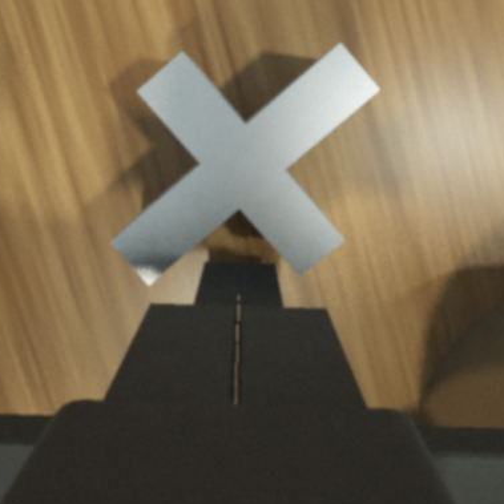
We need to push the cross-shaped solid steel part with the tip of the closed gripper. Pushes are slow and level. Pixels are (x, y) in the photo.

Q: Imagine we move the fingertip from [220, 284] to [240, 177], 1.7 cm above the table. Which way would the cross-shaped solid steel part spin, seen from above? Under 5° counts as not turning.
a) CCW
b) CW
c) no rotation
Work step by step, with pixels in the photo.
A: In the photo, it goes mostly up.
The center of mass is at [242, 159].
The push's line passes through the center of mass.
Pushing up, through the center of mass, slides it with almost no turn.
Answer: c
